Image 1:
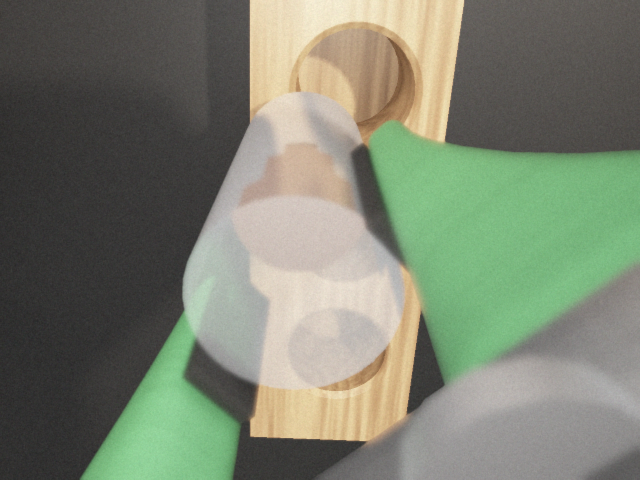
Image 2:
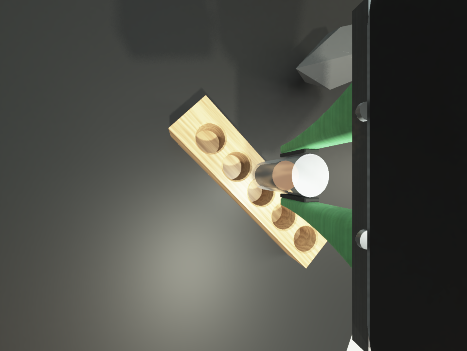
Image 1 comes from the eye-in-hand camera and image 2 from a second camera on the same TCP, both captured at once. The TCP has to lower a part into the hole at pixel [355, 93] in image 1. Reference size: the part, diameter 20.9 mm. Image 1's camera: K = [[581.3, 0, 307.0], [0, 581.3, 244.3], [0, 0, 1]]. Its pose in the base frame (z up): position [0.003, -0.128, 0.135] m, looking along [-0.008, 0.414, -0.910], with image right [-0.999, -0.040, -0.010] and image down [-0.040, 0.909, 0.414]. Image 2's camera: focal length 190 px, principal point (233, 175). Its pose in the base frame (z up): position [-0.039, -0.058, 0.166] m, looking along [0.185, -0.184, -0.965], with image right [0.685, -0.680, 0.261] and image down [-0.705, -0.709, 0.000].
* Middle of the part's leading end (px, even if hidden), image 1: (303, 150)
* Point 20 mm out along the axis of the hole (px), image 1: (364, 116)
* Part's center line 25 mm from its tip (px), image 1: (300, 199)
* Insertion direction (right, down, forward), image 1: [0.01, -0.41, 0.91]
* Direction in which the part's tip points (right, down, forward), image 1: [0.01, -0.41, 0.91]
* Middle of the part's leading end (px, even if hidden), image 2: (264, 175)
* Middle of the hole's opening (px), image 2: (261, 192)
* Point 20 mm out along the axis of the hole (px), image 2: (273, 194)
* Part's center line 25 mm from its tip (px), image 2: (281, 175)
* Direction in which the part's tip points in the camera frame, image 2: [-0.26, 0.00, 0.97]
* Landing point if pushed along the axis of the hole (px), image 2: (261, 175)
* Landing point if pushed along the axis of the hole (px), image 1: (303, 141)
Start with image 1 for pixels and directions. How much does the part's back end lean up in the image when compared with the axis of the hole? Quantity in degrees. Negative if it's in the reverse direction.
0
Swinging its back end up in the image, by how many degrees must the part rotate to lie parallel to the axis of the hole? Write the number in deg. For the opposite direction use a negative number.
0
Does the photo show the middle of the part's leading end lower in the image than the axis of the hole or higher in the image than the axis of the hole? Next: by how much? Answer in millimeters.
Lower, 8.9 mm
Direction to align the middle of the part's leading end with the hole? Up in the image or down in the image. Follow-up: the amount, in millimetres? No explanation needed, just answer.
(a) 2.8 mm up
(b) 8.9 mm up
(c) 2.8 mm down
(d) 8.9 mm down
b
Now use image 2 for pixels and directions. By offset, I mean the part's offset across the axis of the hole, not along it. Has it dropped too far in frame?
No
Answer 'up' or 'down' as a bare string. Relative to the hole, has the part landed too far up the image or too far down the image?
up
